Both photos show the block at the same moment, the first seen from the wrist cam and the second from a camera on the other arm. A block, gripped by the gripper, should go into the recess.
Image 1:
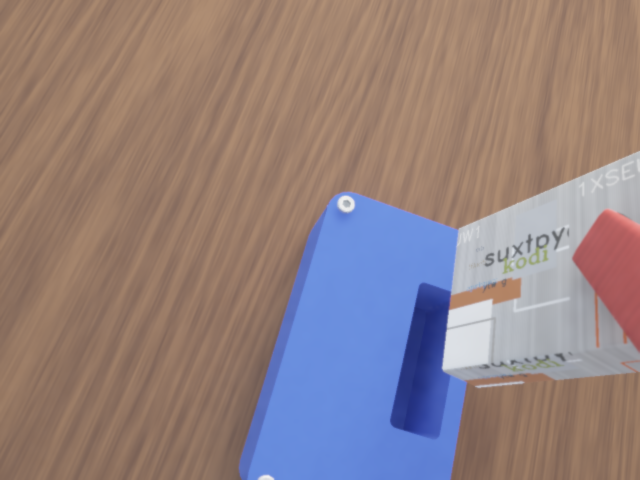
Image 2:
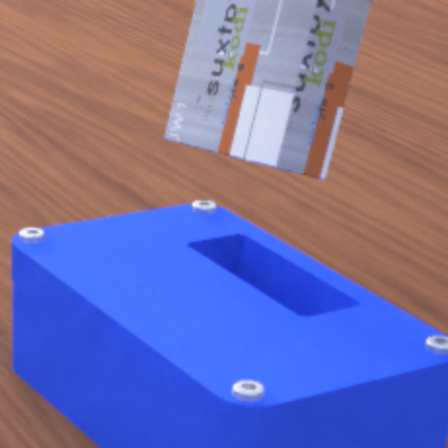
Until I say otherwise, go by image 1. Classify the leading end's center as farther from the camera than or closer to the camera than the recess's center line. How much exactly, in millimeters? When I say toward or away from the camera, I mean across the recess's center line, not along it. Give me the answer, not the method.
farther, 6.6 mm

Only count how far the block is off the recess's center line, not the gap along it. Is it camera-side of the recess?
No.

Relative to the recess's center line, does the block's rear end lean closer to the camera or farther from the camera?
farther

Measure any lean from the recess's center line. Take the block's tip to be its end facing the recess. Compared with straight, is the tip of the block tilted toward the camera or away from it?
The tip is tilted 20° toward the camera.

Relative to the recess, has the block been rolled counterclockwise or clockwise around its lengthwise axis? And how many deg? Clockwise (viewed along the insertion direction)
clockwise, 1 degree

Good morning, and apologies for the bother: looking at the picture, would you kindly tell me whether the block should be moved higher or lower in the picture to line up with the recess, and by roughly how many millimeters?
Lower, by 12.0 mm

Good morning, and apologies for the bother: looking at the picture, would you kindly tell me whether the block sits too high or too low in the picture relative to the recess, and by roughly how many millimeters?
Too high, by 12.0 mm

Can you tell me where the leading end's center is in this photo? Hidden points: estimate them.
[468, 303]

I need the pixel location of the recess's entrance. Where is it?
[428, 357]

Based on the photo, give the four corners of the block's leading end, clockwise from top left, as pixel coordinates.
[458, 227], [490, 247], [479, 388], [441, 371]

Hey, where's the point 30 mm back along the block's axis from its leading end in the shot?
[563, 278]

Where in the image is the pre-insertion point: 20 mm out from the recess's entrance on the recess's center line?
[458, 351]

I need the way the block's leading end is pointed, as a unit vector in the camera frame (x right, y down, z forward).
[-0.53, 0.30, 0.79]

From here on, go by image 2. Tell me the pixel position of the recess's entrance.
[270, 272]

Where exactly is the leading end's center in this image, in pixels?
[241, 158]

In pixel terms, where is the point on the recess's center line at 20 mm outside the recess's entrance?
[278, 185]

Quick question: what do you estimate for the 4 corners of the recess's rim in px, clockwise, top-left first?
[183, 243], [242, 233], [363, 304], [302, 317]

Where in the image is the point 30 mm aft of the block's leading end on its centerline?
[275, 19]

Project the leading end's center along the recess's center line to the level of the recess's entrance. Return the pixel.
[233, 252]

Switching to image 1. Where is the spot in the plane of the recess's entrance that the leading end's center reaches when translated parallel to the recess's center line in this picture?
[435, 315]

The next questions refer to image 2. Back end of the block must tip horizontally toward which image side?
Left

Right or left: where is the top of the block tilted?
right
